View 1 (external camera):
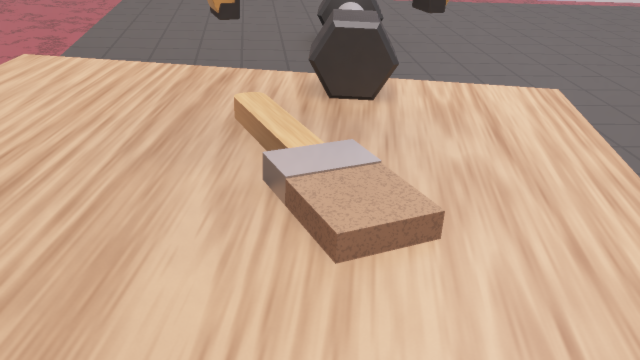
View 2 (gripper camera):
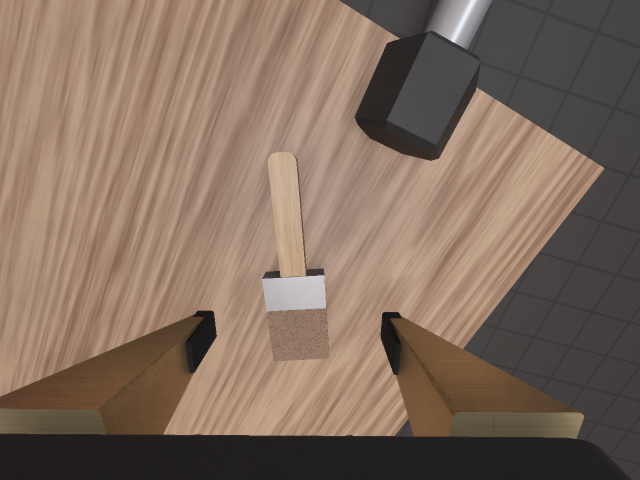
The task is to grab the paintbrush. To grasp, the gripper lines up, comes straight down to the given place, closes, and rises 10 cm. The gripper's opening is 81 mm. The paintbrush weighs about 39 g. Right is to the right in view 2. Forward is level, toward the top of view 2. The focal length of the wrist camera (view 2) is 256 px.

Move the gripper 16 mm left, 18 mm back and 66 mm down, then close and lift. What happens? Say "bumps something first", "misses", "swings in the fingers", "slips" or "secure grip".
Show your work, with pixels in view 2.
Open fingertips: (231, 293) and (338, 293)
Their height above the table: 4 mm
Way in: clear.
The fingers overlap it by 9 mm from their tips.
Width at the pads: 43 mm
Once gripped, the pads press on it head-on.
Weight: about 39 g
Center of mass: (294, 281), 11 mm horizontally from the middle of where it's gripped
The pads can hold that.
Answer: secure grip

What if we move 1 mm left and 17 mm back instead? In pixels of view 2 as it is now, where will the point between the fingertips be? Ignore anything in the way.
(297, 354)

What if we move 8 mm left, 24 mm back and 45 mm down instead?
(293, 316)

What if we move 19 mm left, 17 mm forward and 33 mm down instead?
(270, 266)

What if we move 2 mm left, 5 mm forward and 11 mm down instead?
(296, 304)
